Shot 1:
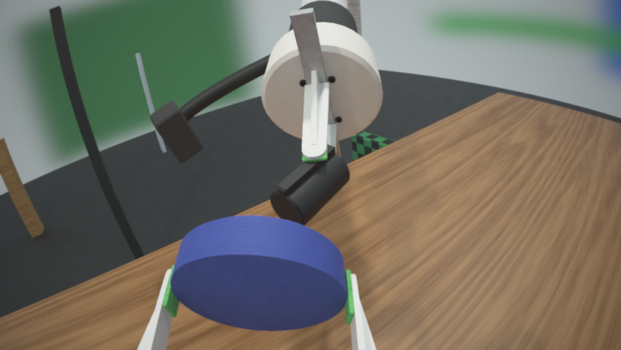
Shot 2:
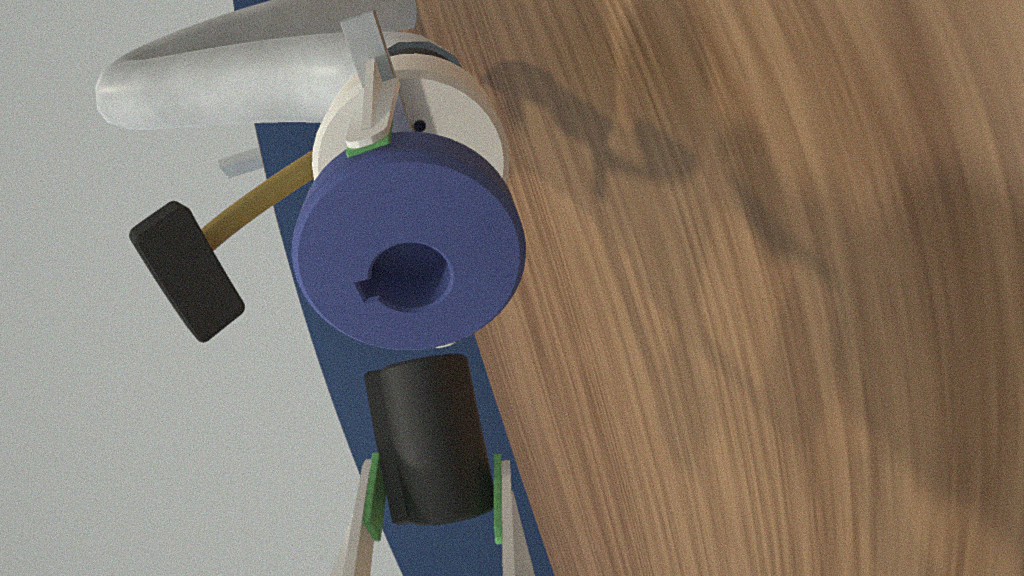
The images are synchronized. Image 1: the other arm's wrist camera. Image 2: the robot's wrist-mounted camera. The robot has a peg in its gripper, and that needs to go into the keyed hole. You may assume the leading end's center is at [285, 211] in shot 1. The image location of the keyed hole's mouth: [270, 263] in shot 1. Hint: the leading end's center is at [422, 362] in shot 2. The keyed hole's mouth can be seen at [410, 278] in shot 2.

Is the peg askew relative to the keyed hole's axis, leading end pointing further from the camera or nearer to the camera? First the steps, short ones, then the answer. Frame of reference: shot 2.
If it were straight, the peg would be seen about 44° from end-on
It's seen about 83° from end-on
Its rear end leans 83 - 44 = 39° further from the camera, so its leading end points nearer to the camera
=> Nearer

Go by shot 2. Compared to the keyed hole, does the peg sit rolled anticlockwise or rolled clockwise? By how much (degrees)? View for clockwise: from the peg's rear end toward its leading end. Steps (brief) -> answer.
Across its leading end, its midline runs from [376, 370] to [469, 353]
Matched to the keyed hole, that would run from [378, 371] to [469, 352]
So it's rolled about 9° clockwise
=> 9° clockwise

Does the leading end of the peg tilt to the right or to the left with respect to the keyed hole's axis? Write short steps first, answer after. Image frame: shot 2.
Leading end at [422, 362]
30 mm back along its center line: [445, 478]
If it were straight, that would be at [427, 458]
The difference has a component of 19.1 px to the right
At about 4.31 px/mm, that's 19.1 / 4.31 = 4.4 mm
Its rear end leans asin(4.4 / 30) = 8° that way, so its leading end points to the left
=> Left

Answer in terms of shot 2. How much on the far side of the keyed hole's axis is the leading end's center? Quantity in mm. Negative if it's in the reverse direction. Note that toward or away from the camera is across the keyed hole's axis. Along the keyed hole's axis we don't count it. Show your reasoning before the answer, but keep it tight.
Shot 2: leading end at [422, 362], keyed hole at [410, 278]
Shot 1: leading end at [285, 211], keyed hole at [270, 263]
Let g be the gap along the axis, d the offset away from shot 2's camera, and s the offset to the right in shot 2
s ≈ 2.8 mm
In shot 2 it looks 21.2 mm out along the axis: 0.57 g + 0.82 d - 0.01 s = 21.2
In shot 1 it looks 25.7 mm out along the axis: 0.85 g + 0.21 d - 0.47 s = 25.7
Solving: g = 30.7 mm, d = 4.6 mm
=> 4.6

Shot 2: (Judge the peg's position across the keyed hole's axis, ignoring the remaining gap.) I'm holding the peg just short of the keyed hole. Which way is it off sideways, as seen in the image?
Right.

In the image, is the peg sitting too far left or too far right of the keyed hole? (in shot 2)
Right
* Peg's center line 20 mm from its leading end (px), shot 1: [311, 187]
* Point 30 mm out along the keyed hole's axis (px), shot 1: [274, 210]
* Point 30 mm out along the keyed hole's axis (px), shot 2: [411, 347]
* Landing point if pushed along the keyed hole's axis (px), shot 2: [420, 291]
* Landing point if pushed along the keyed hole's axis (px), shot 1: [283, 265]
